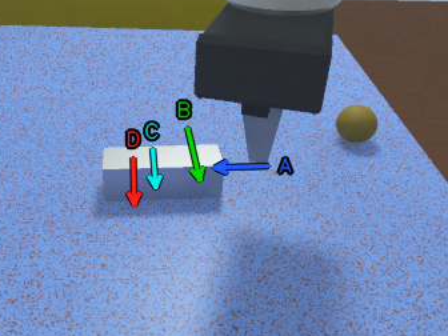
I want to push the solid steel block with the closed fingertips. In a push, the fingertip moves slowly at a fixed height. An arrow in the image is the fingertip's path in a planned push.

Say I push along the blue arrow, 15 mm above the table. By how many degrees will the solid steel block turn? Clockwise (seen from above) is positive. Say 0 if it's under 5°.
0
